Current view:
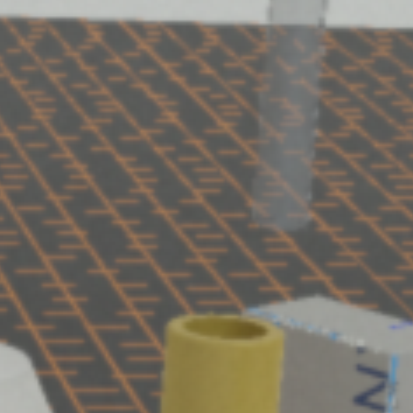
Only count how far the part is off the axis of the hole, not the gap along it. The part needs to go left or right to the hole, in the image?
Left
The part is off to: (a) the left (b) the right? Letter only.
b
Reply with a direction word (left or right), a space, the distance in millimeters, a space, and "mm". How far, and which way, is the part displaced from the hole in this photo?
right 8 mm
